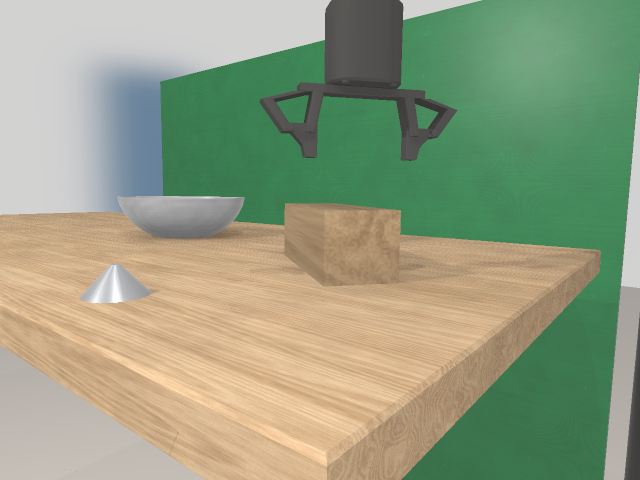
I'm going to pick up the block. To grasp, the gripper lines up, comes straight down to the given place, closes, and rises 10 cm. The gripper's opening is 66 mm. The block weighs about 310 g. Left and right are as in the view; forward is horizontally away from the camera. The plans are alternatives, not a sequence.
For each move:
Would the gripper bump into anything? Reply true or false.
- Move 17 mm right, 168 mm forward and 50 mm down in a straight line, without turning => true
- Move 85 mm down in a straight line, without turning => true
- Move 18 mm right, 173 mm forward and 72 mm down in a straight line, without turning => true
